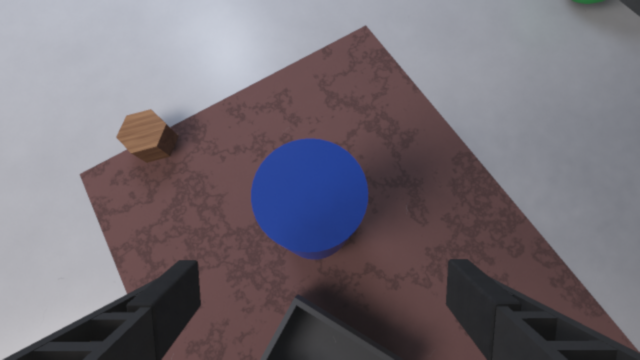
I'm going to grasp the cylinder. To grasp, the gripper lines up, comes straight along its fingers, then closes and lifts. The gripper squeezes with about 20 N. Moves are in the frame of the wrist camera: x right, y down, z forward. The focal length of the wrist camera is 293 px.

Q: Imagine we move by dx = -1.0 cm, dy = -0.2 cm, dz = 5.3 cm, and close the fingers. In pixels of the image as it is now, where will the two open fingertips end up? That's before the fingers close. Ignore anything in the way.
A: (221, 245) and (385, 244)

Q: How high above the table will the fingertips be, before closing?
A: 11.4 cm

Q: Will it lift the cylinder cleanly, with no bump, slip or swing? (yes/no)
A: no

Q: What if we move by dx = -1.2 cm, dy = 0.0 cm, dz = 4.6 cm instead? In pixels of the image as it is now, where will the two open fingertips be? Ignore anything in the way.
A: (213, 252) and (385, 251)

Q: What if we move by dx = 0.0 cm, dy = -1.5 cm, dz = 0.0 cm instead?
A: (200, 241) and (446, 240)

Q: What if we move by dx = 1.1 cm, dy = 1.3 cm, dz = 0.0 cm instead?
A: (230, 317) and (476, 316)
